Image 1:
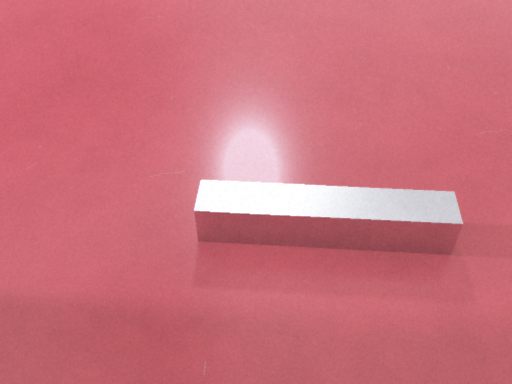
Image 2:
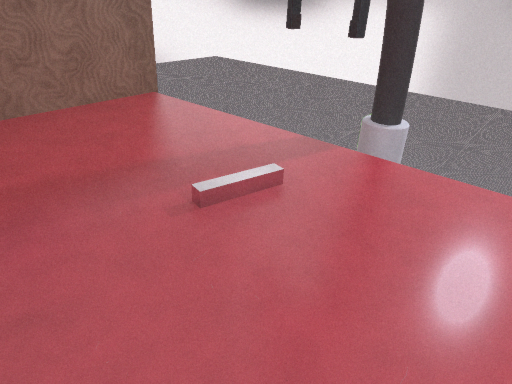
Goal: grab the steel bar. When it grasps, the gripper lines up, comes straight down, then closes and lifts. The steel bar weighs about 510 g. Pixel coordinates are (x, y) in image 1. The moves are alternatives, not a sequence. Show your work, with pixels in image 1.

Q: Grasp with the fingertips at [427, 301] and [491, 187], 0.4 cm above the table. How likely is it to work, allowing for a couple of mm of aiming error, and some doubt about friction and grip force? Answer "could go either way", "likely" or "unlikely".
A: Way in: clear.
The fingers overlap it by 1.9 cm from their tips.
They meet a corner or a slope.
That's too steep for friction to hold.
Answer: unlikely

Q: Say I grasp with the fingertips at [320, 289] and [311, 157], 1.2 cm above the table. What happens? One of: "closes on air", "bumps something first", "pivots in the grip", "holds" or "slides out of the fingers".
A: Way in: clear.
The fingers overlap it by 1.1 cm from their tips.
Width at the pads: 2.2 cm
Once gripped, the pads press on it head-on.
Weight: about 510 g
Center of mass: [324, 216], 0.4 cm horizontally from the middle of where it's gripped
The pads can hold that.
Answer: holds

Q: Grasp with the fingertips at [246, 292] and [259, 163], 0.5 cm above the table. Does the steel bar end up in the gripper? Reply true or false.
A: Way in: clear.
The fingers overlap it by 1.8 cm from their tips.
Width at the pads: 2.2 cm
Once gripped, the pads press on it head-on.
Weight: about 510 g
Center of mass: [324, 216], 3.6 cm horizontally from the middle of where it's gripped
The pads can hold that.
Answer: true

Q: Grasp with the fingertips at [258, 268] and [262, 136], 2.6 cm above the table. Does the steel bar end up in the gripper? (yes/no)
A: Way in: clear.
Between the pads: nothing. They close 0.3 cm short of it.
Answer: no

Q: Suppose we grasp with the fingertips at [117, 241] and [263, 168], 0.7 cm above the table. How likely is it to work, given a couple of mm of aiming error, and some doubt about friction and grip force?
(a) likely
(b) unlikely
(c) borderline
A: Way in: clear.
The fingers overlap it by 1.7 cm from their tips.
They meet a corner or a slope.
That's too steep for friction to hold.
Answer: b

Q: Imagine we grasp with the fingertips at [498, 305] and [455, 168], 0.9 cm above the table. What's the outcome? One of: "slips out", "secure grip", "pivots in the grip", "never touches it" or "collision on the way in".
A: Way in: clear.
Between the pads: nothing. They close 0.3 cm to the side of it.
Answer: never touches it
